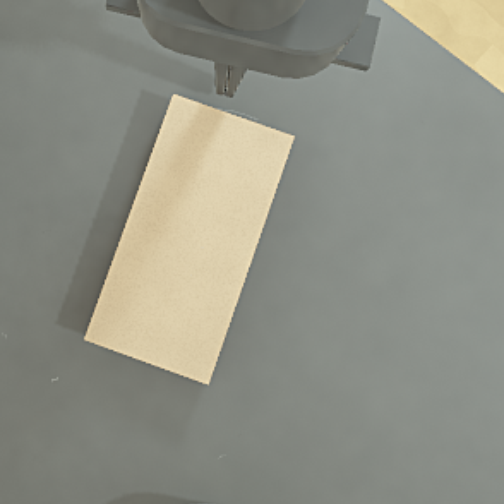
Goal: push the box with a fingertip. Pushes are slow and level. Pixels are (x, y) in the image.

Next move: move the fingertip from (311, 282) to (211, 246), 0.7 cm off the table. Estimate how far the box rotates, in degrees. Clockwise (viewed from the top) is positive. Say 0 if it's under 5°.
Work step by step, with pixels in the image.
In the image, it goes mostly left.
The center of mass is at (190, 236).
The push's line passes through the center of mass.
Pushing left, through the center of mass, slides it with almost no turn.
Answer: 0
